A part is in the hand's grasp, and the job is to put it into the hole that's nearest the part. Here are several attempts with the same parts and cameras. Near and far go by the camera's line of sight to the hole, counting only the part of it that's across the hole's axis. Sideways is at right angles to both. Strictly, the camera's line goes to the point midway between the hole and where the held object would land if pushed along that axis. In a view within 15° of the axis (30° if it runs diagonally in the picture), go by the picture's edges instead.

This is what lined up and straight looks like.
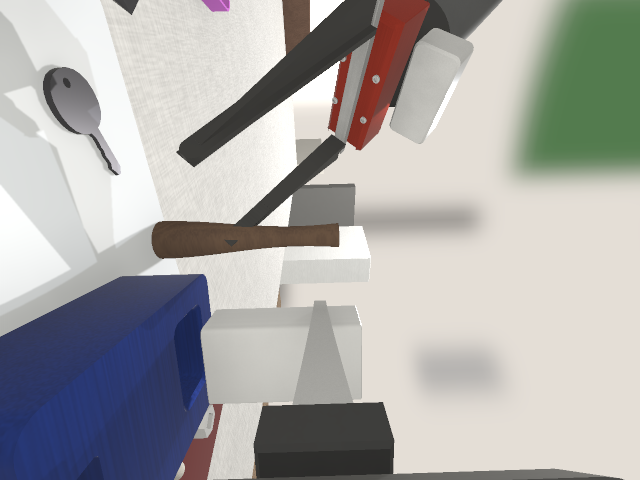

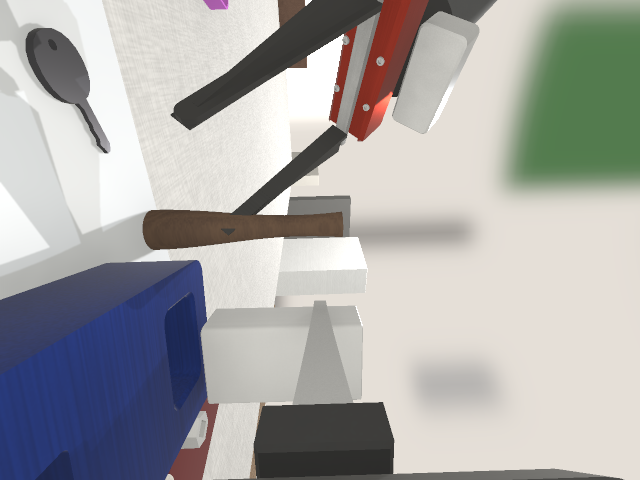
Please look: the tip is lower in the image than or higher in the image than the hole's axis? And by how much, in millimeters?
lower, 4 mm

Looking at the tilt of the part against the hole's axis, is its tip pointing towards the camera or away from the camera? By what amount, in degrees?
0°

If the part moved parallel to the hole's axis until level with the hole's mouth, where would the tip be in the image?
(197, 354)

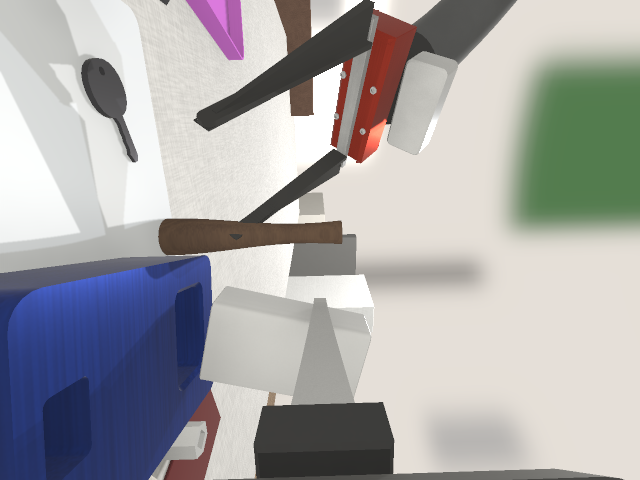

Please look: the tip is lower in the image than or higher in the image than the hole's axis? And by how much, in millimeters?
higher, 1 mm

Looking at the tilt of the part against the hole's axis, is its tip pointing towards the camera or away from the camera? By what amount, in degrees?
towards, 8°

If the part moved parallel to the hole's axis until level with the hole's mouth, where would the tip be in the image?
(194, 330)

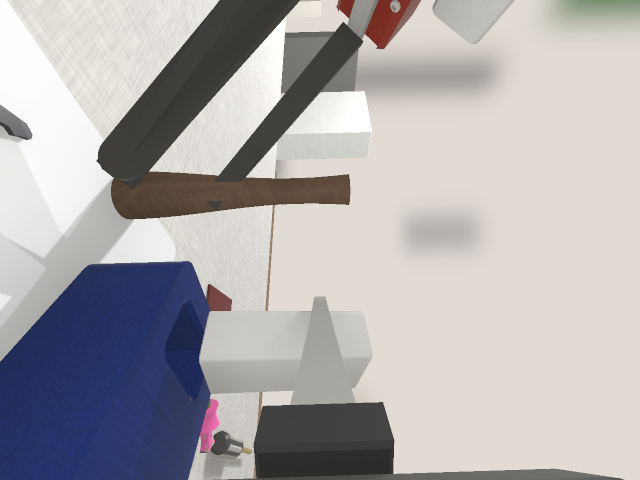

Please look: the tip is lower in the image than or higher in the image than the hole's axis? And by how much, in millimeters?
lower, 2 mm

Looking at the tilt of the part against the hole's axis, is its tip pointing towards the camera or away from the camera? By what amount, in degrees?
towards, 9°

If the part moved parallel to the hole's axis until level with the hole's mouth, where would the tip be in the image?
(193, 354)

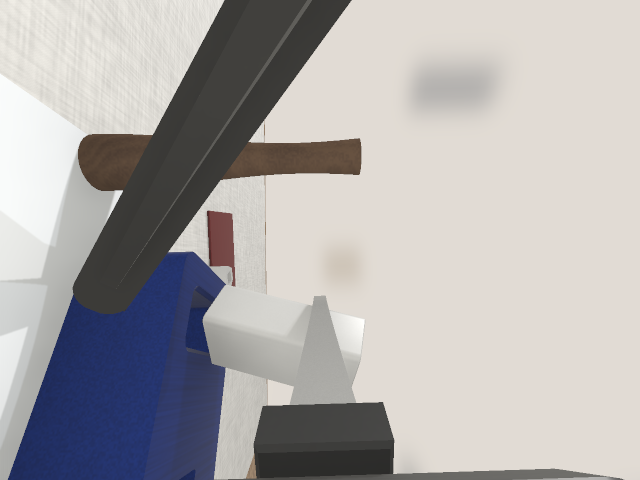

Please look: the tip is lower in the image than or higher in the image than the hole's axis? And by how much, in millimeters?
lower, 1 mm

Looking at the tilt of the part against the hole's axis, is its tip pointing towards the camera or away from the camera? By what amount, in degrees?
away, 3°

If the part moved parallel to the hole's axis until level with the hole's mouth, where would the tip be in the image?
(209, 324)

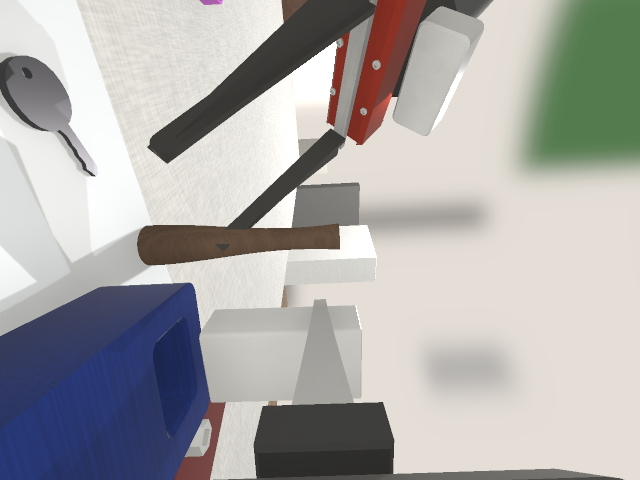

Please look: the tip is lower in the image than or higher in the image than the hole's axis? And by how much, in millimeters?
higher, 8 mm

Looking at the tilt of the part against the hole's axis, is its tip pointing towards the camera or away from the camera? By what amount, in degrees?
towards, 1°

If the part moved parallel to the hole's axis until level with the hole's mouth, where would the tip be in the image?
(192, 355)

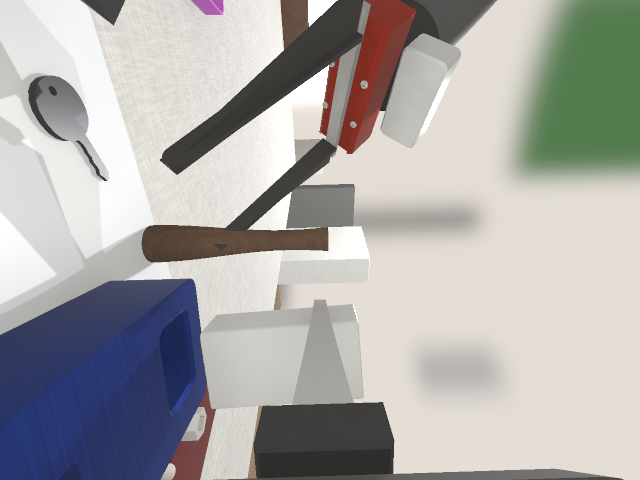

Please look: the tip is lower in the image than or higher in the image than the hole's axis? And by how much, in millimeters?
0 mm

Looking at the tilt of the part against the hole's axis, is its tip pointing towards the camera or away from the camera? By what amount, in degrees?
away, 3°

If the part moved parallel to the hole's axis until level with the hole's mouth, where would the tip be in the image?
(180, 360)
